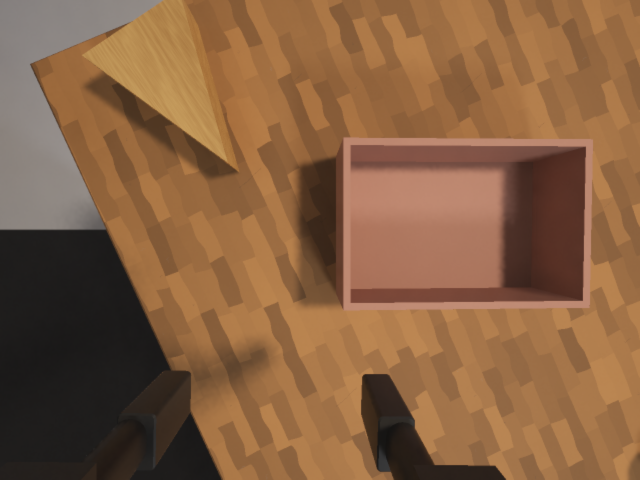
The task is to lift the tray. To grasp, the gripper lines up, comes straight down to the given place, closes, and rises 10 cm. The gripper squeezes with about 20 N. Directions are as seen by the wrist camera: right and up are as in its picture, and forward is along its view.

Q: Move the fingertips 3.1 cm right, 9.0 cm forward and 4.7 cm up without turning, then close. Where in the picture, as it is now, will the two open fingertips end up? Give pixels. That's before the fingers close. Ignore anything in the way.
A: (289, 259) and (393, 262)

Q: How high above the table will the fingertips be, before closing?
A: 1.7 cm

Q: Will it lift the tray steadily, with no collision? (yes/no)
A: yes

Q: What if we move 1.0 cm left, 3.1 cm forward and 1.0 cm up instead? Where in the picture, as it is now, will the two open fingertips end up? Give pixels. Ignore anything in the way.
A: (193, 344) and (333, 347)

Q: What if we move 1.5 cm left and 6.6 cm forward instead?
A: (205, 343) and (321, 345)
